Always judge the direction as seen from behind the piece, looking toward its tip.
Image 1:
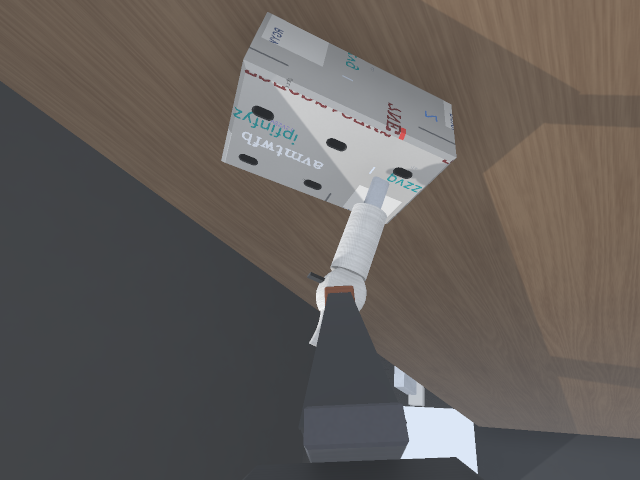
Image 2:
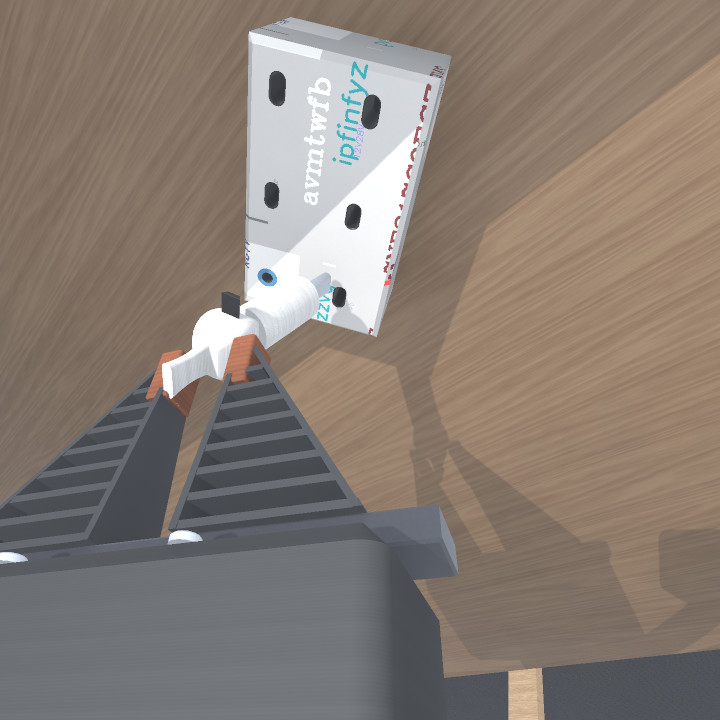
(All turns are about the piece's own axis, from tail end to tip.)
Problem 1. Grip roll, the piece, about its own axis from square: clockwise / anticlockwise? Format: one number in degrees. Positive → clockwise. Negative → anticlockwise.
27
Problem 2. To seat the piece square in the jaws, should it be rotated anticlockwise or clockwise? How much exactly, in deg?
anticlockwise, 27°
